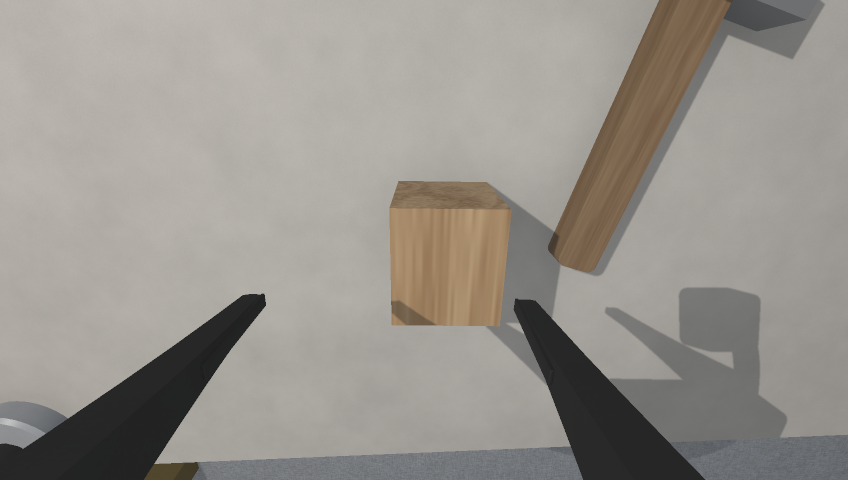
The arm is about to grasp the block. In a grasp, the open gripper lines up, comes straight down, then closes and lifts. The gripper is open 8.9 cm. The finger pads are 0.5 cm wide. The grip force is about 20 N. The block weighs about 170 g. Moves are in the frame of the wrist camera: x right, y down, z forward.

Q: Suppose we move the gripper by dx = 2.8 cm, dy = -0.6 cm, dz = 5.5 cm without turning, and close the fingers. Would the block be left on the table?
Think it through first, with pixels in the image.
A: Open fingertips: [368, 270] and [542, 273]
Their height above the table: 7.2 cm
Way in: clear.
Between the pads: nothing. They close 0.2 cm short of it.
Answer: Yes

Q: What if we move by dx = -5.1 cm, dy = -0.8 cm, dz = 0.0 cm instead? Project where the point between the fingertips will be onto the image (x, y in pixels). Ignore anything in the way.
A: [249, 278]

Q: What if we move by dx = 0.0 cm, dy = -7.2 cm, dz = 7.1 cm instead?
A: [402, 150]

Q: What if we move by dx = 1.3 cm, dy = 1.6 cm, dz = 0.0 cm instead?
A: [427, 346]

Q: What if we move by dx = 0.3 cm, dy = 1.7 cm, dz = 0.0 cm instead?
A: [398, 349]

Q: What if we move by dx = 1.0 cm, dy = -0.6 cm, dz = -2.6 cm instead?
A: [416, 296]

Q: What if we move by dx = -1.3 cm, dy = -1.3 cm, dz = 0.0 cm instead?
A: [355, 265]

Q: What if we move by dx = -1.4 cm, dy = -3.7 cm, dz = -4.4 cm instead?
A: [314, 175]
